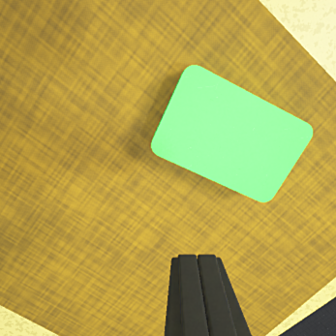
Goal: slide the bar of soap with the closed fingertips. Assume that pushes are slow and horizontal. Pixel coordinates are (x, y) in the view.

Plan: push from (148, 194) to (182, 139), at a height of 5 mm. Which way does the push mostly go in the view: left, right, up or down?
up

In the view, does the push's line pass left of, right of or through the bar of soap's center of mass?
Left of it

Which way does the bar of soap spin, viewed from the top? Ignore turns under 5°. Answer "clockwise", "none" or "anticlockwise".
clockwise
